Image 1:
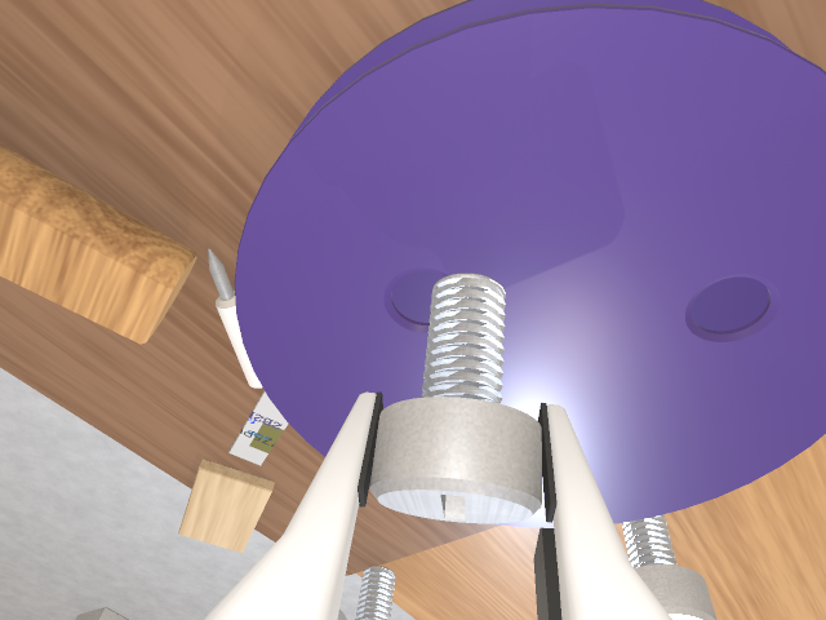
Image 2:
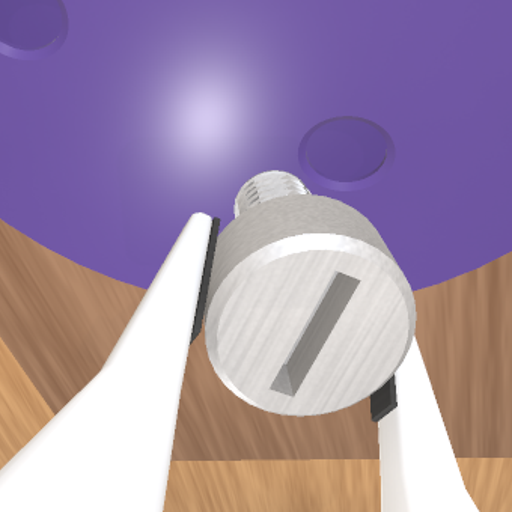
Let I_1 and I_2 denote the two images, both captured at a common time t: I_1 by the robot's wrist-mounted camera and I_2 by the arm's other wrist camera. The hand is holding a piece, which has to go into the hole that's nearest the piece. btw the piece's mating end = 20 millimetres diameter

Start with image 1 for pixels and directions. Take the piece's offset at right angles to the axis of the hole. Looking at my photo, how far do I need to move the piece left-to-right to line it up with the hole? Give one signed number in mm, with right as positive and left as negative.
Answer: -12.1 mm

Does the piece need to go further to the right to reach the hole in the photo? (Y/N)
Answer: N

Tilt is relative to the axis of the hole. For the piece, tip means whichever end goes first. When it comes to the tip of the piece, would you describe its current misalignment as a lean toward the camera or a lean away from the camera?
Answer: Toward

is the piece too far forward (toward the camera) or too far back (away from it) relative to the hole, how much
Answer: too far forward, 15.1 mm

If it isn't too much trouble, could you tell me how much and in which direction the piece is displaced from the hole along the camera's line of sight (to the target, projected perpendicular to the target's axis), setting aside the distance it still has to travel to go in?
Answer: 15.1 mm toward the camera

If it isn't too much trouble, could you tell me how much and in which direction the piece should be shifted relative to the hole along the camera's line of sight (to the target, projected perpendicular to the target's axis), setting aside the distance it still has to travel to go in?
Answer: 15.1 mm away from the camera
